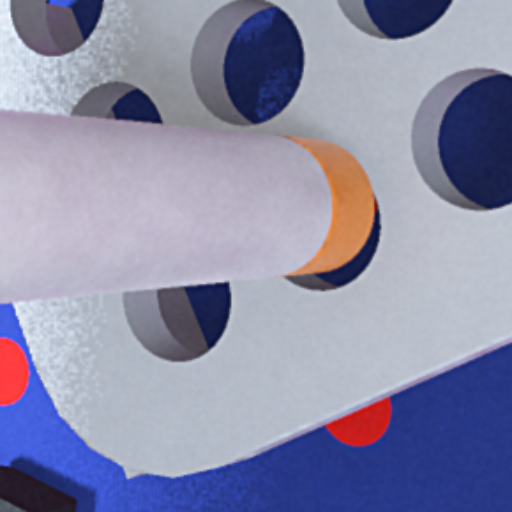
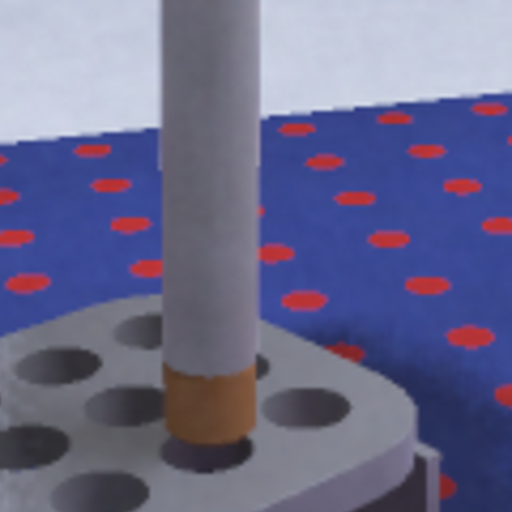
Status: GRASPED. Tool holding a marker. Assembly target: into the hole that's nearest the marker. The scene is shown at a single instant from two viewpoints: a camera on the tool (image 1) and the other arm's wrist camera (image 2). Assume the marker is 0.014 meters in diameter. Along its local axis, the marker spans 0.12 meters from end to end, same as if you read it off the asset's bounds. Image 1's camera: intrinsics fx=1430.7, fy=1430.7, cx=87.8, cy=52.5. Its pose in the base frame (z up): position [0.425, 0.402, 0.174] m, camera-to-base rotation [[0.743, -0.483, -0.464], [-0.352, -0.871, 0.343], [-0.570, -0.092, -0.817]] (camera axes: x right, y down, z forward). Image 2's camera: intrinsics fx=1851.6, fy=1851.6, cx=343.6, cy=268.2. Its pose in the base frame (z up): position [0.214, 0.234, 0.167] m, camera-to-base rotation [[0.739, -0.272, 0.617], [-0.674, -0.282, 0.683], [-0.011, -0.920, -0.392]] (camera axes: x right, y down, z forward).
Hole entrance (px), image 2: (207,449)
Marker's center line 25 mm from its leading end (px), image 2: (210,275)
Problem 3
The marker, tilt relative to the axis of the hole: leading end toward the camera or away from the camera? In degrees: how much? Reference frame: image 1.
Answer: 2 deg away
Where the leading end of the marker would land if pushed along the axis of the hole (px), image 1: (326,205)
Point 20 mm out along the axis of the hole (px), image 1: (226,224)
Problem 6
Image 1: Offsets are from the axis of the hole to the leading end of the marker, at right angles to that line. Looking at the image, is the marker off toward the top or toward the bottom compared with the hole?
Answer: It's off toward the top of the image.
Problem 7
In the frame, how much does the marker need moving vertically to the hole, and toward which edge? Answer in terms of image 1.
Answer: 2 mm, toward the bottom edge
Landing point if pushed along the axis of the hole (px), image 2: (210,442)
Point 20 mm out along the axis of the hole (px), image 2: (201,329)
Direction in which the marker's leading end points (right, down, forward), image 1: [0.54, 0.09, 0.84]
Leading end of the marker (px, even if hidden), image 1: (315,205)
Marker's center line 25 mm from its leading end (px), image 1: (204,205)
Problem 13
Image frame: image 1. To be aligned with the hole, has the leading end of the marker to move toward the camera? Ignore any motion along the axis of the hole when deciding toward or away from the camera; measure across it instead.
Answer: No
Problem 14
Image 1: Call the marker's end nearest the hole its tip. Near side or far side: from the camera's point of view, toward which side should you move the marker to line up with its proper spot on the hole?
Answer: Far side
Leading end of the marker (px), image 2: (209,427)
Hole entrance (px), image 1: (318,223)
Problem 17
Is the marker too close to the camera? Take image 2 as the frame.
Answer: No.
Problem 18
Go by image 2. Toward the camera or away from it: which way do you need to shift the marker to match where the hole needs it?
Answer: Toward
